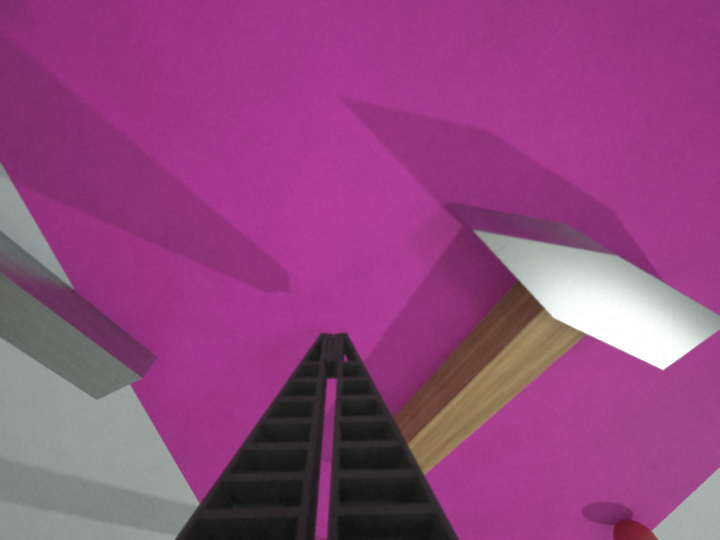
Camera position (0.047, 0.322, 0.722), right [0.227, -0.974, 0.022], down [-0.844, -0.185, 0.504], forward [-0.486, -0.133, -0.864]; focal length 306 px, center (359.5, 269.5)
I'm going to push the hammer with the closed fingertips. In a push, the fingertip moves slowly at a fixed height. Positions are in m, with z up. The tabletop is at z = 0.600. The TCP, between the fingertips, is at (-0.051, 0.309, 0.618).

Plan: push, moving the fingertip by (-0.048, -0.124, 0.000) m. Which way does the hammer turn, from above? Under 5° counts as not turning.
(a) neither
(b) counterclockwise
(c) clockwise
b

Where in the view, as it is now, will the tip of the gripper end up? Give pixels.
(528, 435)

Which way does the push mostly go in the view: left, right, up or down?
right

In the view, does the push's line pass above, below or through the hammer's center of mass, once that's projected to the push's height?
Below it
